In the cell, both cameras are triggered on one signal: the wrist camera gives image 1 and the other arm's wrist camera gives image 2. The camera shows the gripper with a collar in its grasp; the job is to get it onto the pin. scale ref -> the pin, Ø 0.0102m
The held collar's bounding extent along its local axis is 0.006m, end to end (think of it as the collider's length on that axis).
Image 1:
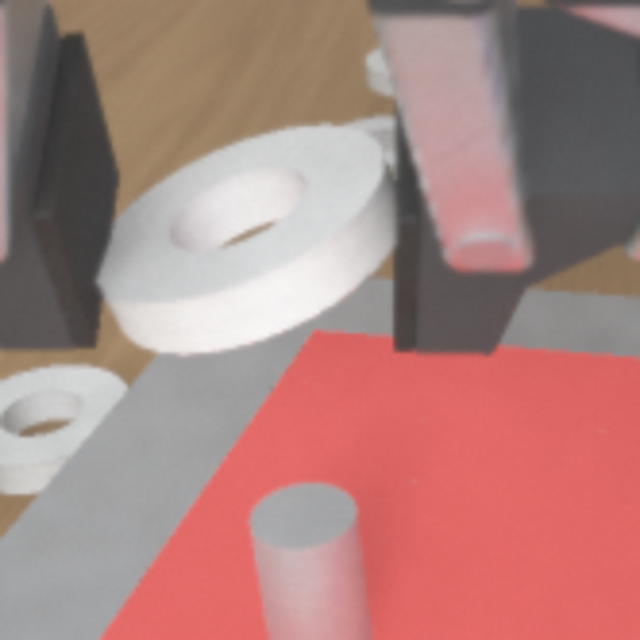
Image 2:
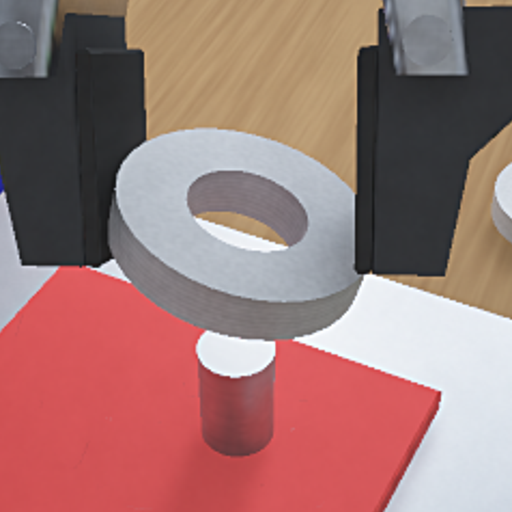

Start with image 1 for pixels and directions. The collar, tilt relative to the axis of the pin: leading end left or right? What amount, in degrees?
right, 15°

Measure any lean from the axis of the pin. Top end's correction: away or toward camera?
away

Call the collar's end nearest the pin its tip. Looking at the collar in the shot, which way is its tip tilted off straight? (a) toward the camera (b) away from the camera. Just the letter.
b

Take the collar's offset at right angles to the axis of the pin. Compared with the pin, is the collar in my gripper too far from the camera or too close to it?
It's too far from the camera.

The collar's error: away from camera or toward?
Away from the camera.
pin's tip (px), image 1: [302, 515]
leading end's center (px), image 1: [261, 258]
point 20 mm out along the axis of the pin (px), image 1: [276, 334]
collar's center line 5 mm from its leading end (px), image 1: [240, 215]
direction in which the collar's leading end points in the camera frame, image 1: [0.34, 0.82, 0.45]
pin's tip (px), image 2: [236, 348]
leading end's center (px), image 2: [235, 250]
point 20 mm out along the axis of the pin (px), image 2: [233, 227]
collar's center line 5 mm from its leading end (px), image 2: [246, 215]
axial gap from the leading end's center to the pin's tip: 24 mm
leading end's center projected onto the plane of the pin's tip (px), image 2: [237, 395]
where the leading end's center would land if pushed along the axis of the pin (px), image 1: [291, 465]
